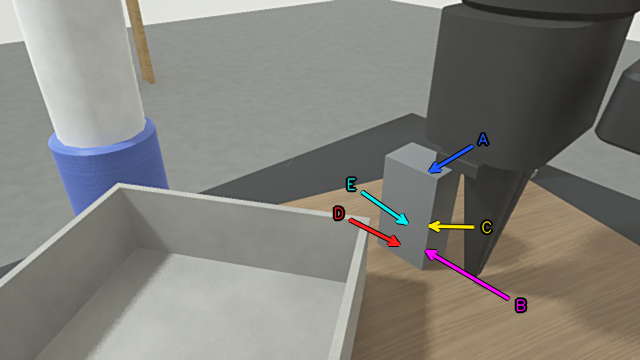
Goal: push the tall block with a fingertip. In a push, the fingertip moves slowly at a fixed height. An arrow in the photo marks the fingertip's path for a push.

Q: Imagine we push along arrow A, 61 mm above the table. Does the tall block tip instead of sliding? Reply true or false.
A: true
